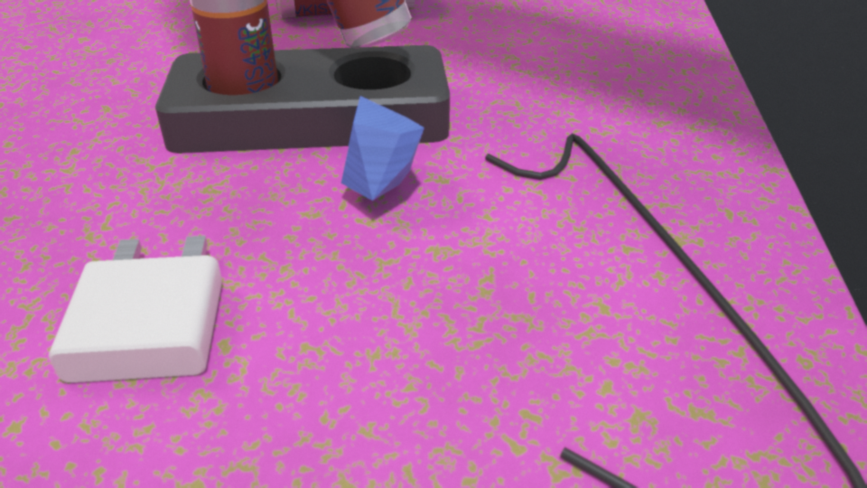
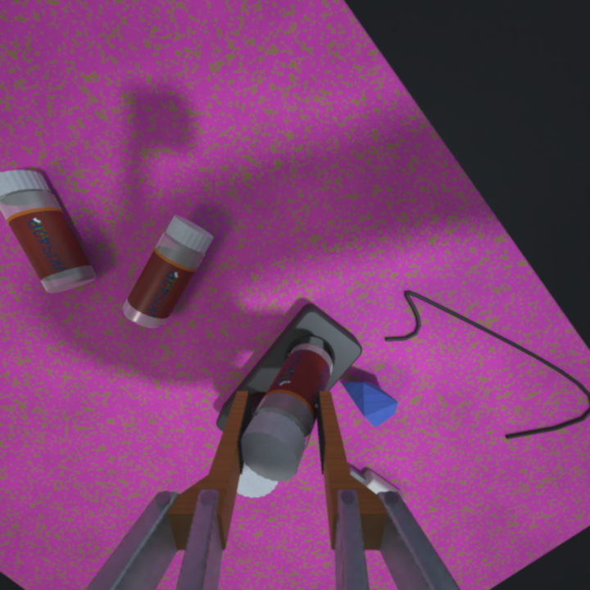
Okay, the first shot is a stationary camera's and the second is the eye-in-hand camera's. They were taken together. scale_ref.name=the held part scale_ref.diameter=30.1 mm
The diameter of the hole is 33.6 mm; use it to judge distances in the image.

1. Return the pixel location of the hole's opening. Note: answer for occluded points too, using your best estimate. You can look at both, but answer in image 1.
(372, 69)
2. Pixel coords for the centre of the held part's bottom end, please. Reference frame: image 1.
(379, 34)
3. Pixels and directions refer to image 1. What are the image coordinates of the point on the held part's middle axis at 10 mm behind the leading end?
(370, 12)
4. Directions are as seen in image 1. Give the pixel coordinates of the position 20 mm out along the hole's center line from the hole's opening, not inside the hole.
(370, 25)
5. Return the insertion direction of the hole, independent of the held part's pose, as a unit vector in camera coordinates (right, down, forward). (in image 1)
[0.00, 0.78, 0.63]
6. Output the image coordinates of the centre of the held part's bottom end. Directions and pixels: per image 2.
(311, 361)
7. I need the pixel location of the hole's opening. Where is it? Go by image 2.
(309, 359)
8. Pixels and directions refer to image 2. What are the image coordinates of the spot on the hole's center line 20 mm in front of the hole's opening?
(311, 371)
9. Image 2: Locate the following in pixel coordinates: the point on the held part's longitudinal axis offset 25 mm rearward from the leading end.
(300, 384)
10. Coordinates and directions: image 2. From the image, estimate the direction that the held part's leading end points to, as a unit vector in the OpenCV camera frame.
[0.31, -0.35, 0.89]
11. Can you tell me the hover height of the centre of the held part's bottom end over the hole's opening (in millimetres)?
15 mm
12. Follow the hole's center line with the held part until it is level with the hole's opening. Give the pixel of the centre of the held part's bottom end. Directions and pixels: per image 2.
(309, 353)
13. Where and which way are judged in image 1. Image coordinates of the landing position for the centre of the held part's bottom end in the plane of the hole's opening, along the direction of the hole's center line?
(381, 66)
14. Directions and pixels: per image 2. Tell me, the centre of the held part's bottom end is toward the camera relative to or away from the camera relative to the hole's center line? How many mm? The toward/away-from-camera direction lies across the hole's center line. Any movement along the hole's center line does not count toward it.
Toward, 5 mm
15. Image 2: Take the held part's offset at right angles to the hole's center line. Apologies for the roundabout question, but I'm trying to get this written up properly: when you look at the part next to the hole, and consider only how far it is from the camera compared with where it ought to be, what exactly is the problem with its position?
It's too close to the camera
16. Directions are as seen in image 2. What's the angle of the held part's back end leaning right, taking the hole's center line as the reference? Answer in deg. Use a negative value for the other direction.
-20
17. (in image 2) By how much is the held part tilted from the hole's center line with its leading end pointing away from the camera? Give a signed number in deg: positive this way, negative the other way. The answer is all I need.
-7
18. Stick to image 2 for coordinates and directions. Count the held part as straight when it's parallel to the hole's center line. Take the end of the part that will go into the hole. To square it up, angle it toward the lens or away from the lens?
Away from the lens
